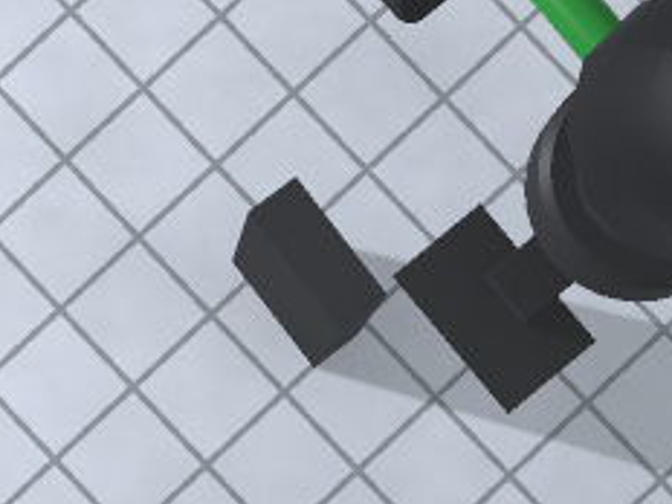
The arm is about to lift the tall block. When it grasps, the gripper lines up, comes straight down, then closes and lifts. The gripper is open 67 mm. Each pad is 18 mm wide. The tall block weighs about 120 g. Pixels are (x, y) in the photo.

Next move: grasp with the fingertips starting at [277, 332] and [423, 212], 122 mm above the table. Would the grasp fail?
Yes.
